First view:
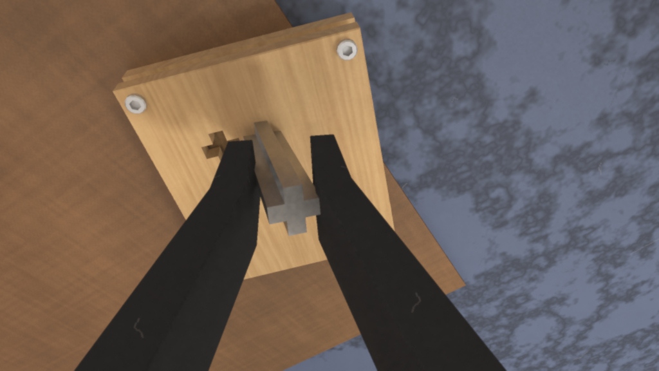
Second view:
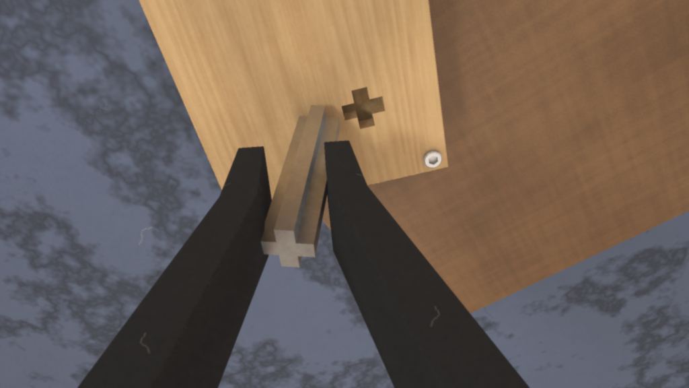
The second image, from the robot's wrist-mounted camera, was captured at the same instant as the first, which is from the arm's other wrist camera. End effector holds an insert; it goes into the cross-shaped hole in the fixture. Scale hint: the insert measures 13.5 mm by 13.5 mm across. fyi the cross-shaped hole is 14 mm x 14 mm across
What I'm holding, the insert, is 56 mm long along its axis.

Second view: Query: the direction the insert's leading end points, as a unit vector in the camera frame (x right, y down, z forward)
[0.10, -0.67, 0.73]
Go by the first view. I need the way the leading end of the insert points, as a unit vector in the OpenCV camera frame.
[-0.28, -0.41, 0.87]
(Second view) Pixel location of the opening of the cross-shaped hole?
(363, 108)
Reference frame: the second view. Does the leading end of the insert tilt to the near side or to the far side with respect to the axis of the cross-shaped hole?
near side
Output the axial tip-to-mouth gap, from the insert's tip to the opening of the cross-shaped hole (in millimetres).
2
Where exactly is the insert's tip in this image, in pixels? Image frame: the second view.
(319, 122)
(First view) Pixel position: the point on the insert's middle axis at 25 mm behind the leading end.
(274, 165)
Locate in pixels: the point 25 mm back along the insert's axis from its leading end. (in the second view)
(307, 170)
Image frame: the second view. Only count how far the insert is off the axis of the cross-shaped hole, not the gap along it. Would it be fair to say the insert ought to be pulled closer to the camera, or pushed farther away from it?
pulled
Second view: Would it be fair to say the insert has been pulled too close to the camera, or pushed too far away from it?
pushed
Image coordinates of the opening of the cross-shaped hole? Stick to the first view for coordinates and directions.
(222, 148)
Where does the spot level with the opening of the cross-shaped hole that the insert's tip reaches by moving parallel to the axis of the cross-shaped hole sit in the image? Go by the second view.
(319, 120)
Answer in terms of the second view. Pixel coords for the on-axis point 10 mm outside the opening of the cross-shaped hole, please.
(366, 119)
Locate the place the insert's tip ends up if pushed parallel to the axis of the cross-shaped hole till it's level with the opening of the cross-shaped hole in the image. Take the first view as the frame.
(262, 137)
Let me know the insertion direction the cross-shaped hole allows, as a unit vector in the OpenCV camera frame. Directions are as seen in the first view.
[-0.11, -0.59, 0.80]
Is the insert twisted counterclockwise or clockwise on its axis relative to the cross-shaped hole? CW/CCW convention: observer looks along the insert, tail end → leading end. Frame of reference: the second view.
clockwise
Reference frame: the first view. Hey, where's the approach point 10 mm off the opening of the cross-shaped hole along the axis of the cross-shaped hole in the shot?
(220, 163)
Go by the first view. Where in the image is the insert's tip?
(262, 139)
